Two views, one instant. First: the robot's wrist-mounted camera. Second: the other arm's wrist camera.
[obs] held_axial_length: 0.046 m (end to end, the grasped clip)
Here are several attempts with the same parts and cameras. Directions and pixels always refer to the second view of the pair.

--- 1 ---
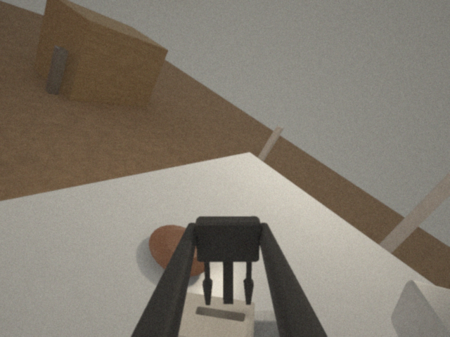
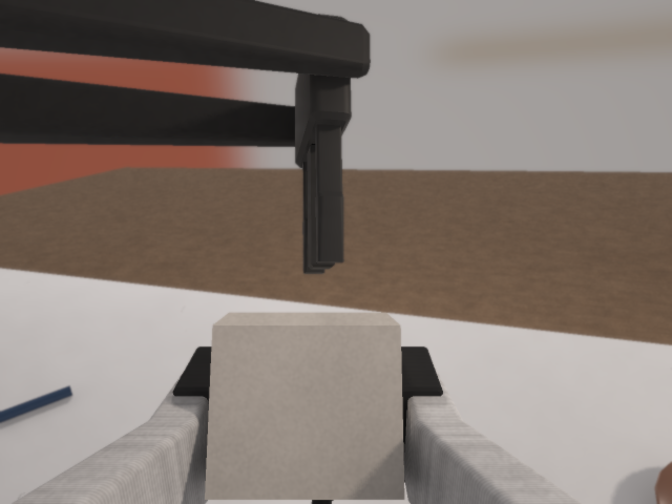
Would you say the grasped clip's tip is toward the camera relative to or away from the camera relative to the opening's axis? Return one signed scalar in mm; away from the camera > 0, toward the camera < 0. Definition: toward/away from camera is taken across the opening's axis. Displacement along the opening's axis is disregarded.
-4
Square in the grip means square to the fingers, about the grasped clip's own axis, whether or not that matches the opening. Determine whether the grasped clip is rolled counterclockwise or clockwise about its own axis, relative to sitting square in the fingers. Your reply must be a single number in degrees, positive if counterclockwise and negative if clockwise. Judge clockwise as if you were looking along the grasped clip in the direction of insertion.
0
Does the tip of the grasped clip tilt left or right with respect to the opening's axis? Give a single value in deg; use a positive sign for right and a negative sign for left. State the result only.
1
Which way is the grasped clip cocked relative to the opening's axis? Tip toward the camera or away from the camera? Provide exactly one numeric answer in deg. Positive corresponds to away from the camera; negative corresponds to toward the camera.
0
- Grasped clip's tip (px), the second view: x=321, y=268
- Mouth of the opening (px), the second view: x=323, y=313
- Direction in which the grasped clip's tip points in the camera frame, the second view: [0.02, 0.99, -0.16]

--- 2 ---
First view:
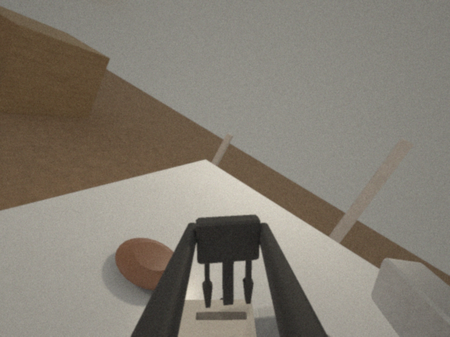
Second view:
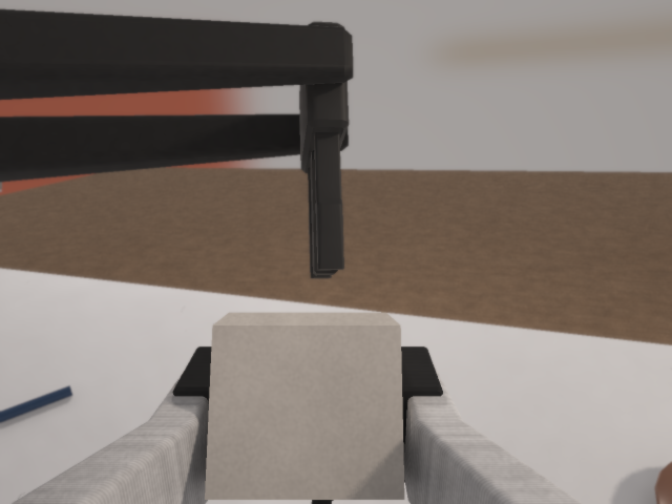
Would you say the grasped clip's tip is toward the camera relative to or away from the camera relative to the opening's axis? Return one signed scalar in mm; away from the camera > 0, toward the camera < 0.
-3
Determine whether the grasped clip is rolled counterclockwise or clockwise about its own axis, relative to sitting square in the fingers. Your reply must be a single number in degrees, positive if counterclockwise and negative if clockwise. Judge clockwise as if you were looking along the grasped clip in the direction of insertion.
7
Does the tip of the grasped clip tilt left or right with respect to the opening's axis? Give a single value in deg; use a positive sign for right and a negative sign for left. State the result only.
2
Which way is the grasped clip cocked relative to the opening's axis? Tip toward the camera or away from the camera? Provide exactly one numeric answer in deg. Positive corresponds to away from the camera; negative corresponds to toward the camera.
0
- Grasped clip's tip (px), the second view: x=325, y=274
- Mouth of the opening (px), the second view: x=323, y=313
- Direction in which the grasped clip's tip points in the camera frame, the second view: [0.03, 0.99, -0.15]

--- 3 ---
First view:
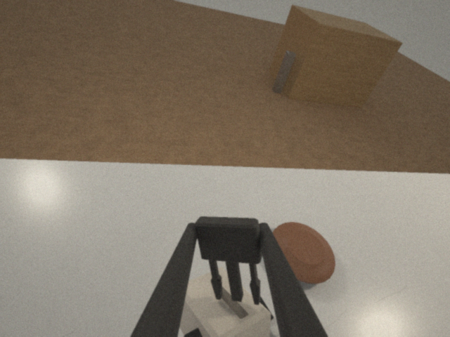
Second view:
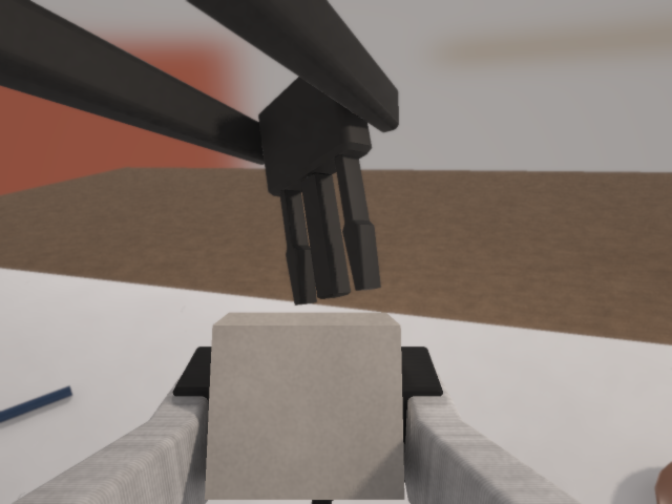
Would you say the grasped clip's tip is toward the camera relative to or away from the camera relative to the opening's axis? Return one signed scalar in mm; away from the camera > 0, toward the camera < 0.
-4
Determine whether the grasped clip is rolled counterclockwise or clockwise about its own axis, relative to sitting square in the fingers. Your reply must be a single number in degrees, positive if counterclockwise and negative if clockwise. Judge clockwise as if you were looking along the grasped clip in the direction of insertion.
-16
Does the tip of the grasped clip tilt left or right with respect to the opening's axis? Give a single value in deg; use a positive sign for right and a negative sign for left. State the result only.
9
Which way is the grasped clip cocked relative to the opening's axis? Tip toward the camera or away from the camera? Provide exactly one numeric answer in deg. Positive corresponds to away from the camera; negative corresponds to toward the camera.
-1
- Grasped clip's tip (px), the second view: x=334, y=297
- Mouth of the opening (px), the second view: x=323, y=313
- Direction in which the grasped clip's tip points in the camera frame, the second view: [0.15, 0.97, -0.18]

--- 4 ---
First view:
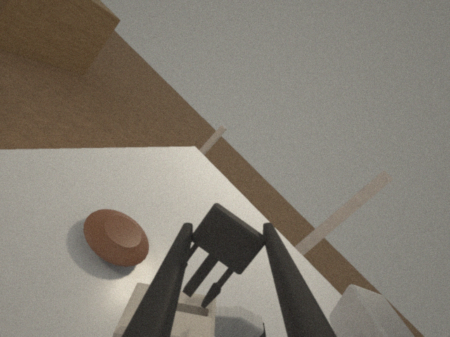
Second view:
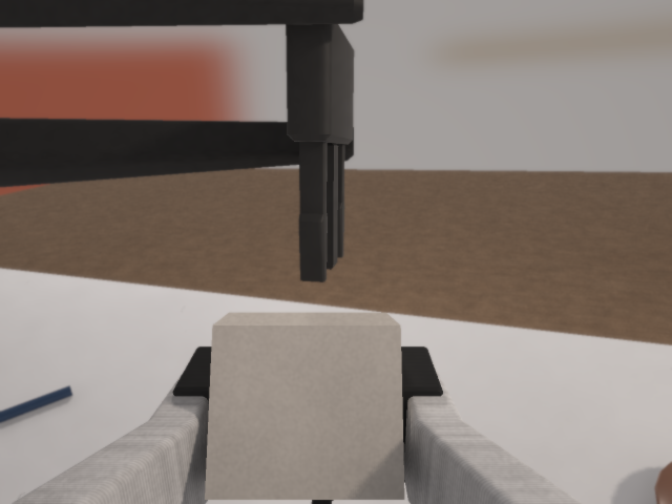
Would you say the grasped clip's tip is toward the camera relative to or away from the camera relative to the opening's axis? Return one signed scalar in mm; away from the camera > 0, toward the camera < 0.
0
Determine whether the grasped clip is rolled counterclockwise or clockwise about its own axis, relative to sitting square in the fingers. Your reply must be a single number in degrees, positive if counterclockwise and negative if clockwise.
-10
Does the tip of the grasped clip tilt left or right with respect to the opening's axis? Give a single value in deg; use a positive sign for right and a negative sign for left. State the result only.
0
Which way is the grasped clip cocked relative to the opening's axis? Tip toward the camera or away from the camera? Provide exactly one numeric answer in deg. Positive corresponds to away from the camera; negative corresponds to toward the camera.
21
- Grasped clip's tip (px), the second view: x=324, y=266
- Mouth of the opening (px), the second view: x=323, y=313
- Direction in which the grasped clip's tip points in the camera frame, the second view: [-0.01, 0.98, 0.20]

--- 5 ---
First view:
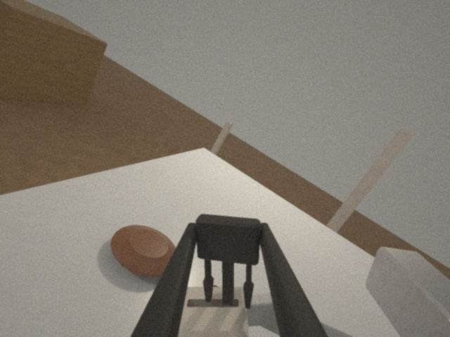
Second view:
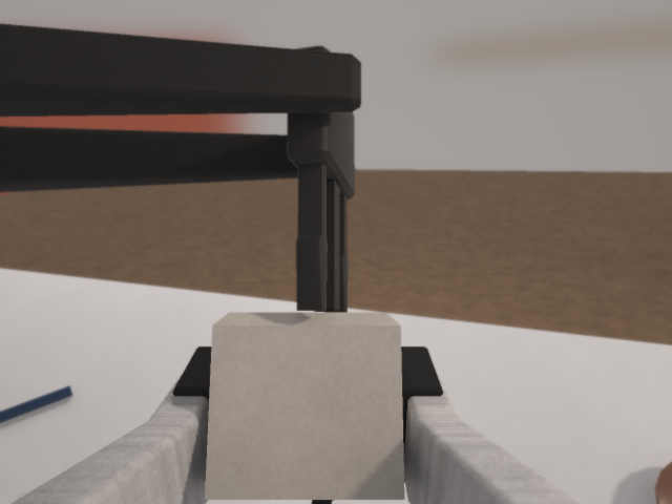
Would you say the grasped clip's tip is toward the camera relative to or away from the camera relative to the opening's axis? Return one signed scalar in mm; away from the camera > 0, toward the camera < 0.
-8
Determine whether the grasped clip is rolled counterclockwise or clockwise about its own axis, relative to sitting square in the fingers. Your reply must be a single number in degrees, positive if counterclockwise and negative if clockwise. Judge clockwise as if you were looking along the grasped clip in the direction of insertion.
-12
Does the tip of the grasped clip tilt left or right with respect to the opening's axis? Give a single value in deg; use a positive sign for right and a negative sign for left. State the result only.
0
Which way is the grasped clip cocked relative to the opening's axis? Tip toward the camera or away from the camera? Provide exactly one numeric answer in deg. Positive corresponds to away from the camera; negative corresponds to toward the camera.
0
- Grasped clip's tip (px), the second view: x=325, y=311
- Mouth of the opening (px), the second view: x=323, y=313
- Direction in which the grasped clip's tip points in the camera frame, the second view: [0.00, 0.99, -0.17]

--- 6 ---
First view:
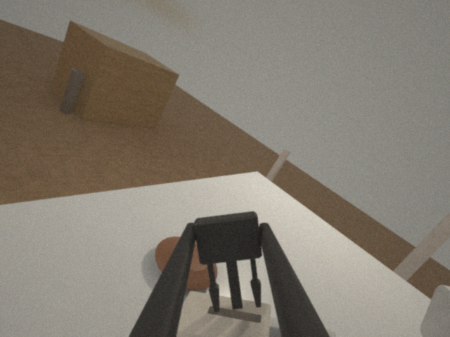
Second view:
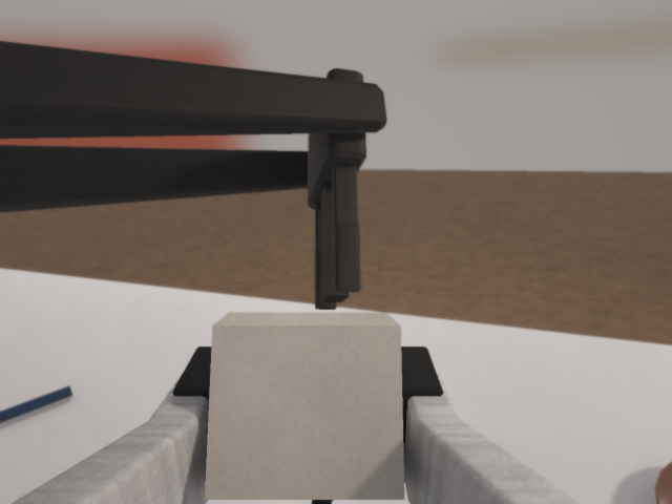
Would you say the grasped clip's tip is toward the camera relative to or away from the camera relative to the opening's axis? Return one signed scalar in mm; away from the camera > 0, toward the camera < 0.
-1
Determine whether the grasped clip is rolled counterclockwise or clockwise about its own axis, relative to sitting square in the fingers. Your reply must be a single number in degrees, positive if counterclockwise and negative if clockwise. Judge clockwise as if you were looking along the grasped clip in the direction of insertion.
0
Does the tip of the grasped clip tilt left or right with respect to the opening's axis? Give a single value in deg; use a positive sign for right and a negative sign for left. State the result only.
1
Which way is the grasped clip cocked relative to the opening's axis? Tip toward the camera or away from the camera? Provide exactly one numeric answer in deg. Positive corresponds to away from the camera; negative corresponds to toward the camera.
-9
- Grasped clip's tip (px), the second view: x=335, y=300
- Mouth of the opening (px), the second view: x=323, y=313
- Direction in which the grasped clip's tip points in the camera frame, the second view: [0.02, 0.95, -0.31]
